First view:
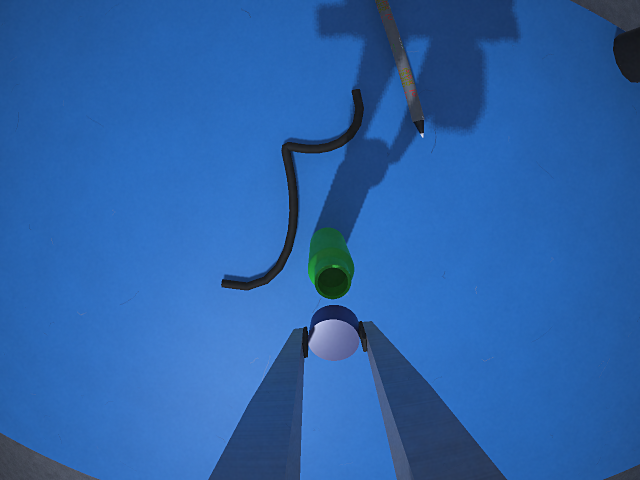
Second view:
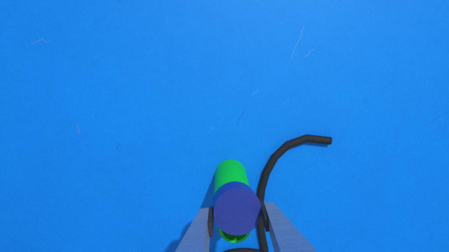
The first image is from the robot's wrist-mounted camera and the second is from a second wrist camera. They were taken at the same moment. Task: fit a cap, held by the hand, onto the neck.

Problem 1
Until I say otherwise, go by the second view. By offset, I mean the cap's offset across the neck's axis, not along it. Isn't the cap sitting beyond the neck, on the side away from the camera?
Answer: No
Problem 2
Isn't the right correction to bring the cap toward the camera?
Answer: No
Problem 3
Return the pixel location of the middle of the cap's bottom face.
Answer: [234, 203]
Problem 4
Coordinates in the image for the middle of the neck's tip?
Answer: [234, 228]
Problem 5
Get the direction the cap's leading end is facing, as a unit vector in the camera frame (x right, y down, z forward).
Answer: [-0.09, -0.06, 0.99]
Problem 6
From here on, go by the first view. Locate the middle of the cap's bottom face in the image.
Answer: [334, 325]
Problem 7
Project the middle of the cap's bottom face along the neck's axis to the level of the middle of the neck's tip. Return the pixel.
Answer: [333, 318]
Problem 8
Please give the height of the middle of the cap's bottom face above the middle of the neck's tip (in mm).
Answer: 8.1 mm
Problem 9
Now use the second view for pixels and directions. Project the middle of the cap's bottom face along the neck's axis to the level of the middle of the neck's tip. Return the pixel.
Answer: [233, 196]
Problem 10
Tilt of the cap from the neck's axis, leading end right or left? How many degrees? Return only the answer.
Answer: left, 5°
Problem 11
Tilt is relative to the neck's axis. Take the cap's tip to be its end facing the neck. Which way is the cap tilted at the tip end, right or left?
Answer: Left
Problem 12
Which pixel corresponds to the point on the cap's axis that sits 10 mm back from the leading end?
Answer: [237, 209]
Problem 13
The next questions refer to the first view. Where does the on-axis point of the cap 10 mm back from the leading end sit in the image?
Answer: [333, 337]
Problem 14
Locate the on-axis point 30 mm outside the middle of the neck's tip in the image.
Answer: [336, 306]
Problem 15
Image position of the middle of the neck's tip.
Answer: [332, 282]
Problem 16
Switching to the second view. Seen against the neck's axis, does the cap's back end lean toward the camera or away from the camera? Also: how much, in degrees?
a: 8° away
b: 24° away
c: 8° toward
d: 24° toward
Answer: c
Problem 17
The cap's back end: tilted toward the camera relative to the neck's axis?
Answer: yes
